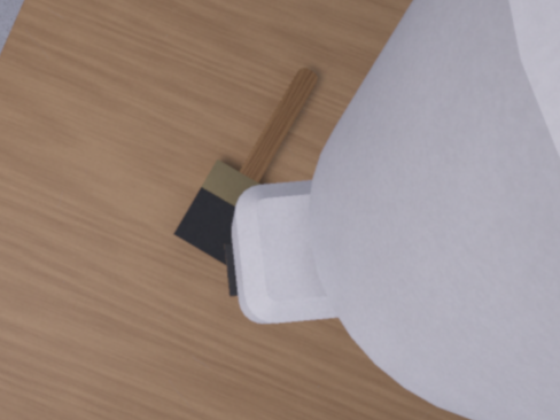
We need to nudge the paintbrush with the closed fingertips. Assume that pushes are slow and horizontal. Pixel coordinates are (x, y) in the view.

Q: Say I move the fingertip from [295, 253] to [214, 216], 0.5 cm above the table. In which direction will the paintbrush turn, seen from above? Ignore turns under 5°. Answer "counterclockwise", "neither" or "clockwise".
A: clockwise
